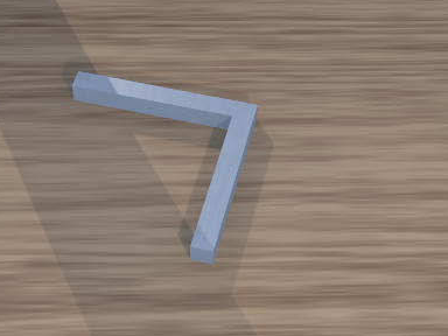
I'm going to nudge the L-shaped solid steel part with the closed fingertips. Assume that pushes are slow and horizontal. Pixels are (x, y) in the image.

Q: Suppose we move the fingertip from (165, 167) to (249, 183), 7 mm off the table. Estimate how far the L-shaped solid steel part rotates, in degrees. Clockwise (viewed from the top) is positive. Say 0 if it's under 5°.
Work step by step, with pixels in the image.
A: In the image, it goes mostly right.
The center of mass is at (190, 140).
The push's line passes below the center of mass.
Pushing right, below the center of mass, turns it counterclockwise.
Answer: -13
